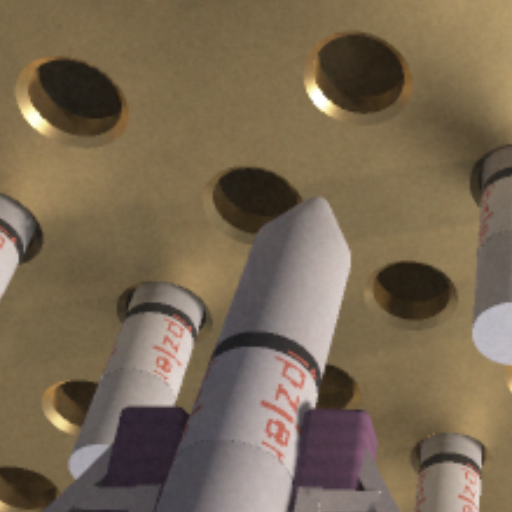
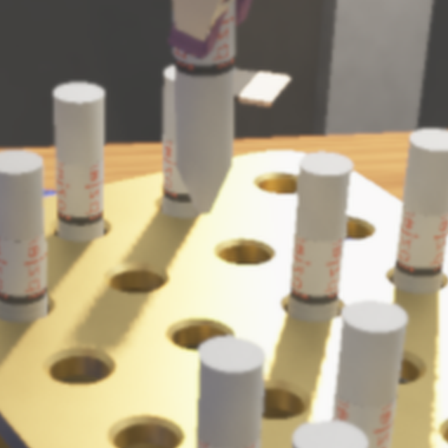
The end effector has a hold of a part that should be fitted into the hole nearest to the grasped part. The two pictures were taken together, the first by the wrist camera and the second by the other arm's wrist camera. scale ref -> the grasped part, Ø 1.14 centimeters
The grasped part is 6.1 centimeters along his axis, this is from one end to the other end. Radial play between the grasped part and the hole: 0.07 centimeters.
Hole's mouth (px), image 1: (358, 79)
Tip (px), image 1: (317, 205)
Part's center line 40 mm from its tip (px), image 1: (246, 436)
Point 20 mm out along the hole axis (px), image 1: (340, 160)
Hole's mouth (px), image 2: (200, 334)
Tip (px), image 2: (204, 212)
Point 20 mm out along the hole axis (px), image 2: (204, 250)
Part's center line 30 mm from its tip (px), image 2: (204, 68)
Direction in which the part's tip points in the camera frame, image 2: [0.01, 0.80, 0.59]
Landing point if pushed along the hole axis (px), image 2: (199, 338)
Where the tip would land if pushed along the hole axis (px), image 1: (346, 82)
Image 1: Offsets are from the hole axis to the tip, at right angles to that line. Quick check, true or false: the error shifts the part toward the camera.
False
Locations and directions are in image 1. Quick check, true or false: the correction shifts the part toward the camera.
True
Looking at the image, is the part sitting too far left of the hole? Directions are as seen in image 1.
Yes
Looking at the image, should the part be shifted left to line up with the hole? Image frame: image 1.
No
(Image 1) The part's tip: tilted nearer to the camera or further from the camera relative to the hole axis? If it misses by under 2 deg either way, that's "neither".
neither
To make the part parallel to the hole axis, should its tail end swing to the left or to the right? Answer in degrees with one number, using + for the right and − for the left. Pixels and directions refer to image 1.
2
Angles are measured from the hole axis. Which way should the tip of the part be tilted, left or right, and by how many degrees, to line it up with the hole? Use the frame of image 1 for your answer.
Left, 2 degrees
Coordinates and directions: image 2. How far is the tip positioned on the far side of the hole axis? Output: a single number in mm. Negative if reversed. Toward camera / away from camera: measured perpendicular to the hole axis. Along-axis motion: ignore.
-1.6
